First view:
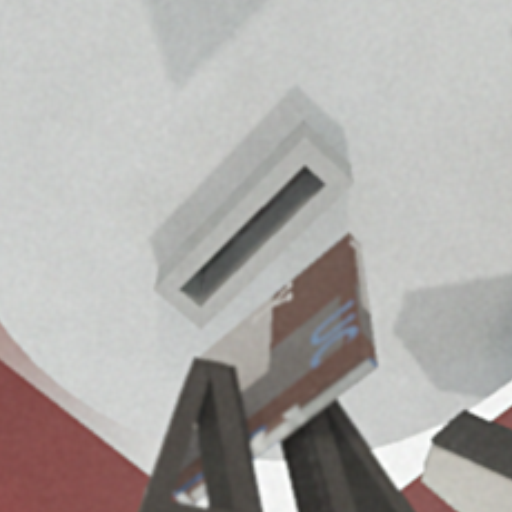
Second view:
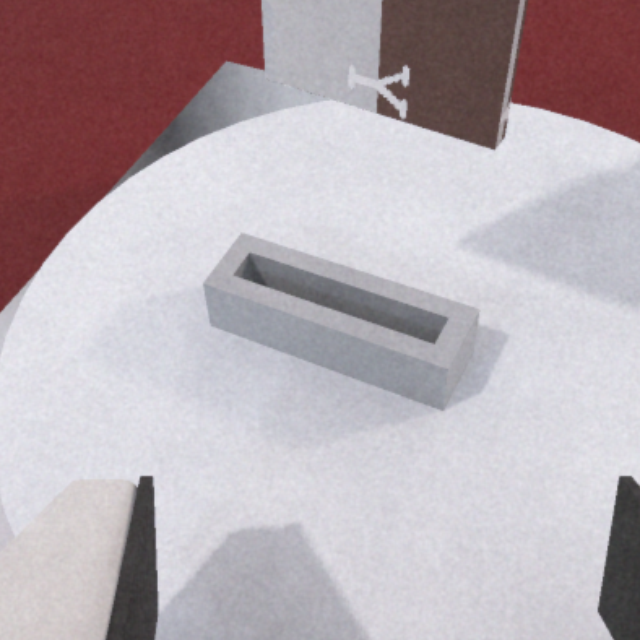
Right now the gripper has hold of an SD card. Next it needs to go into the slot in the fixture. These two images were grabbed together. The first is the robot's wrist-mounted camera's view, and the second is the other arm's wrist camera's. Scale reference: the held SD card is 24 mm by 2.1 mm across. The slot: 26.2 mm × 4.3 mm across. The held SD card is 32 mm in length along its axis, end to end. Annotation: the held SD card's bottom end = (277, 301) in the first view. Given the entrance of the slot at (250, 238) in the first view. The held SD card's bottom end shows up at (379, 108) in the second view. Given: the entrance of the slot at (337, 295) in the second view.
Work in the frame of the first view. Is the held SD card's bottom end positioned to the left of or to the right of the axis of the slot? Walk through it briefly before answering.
Leading end at (277, 301), slot at (250, 238)
Gap along the axis ≈ 28.4 mm
Pushed straight in, it lands at (275, 215)
Its miss has a component of 25.3 px to the right
Scale that way ≈ 7.01 px/mm
Offset = 25.3 / 7.01 = 3.6 mm
Answer: Right
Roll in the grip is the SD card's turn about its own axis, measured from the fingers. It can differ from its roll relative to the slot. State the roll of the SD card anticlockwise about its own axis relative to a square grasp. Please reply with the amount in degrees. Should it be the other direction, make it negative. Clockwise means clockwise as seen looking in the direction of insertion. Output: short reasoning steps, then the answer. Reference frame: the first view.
Across its leading end, its midline runs from (205, 361) to (355, 237)
Square in the fingers, that would run from (243, 384) to (313, 211)
So it's rolled about 28° clockwise
Answer: -28
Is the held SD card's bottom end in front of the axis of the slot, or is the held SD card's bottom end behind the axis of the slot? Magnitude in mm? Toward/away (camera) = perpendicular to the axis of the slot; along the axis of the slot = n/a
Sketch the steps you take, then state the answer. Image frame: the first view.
The first view: leading end at (277, 301), slot at (250, 238)
The second view: leading end at (379, 108), slot at (337, 295)
Let g be the gap along the axis, d the offset away from the first view's camera, and s the offset to the right in the first view
s ≈ 3.6 mm
In the first view it looks 7.4 mm out along the axis: 0.38 g + 0.93 d - 0.03 s = 7.4
In the second view it looks 17.4 mm out along the axis: 0.68 g - 0.21 d - 0.7 s = 17.4
Solving: g = 28.2 mm, d = -3.5 mm
Answer: 3.5 mm in front
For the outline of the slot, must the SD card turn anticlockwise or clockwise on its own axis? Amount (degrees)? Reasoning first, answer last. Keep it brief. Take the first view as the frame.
Across its leading end, its midline runs from (205, 361) to (355, 237)
Matched to the slot, that would run from (209, 364) to (350, 232)
So it's rolled about 4° clockwise
Answer: 4 degrees anticlockwise
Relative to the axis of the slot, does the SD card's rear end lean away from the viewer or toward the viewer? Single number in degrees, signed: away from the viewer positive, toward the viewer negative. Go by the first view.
-2
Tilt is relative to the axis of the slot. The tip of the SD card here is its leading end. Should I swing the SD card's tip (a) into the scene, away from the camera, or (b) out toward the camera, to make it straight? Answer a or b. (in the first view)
b
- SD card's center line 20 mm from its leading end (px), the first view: (273, 377)
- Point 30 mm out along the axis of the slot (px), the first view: (246, 333)
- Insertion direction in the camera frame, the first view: [0.12, -0.51, 0.85]
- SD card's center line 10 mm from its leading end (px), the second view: (384, 9)
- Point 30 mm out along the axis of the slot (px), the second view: (332, 80)
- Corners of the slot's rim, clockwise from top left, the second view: (249, 252), (449, 317), (434, 344), (232, 275)
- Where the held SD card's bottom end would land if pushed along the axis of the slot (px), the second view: (375, 310)
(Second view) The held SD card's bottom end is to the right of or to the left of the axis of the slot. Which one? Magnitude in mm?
4.4 mm right
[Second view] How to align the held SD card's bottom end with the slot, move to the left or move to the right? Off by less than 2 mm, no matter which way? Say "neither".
Left
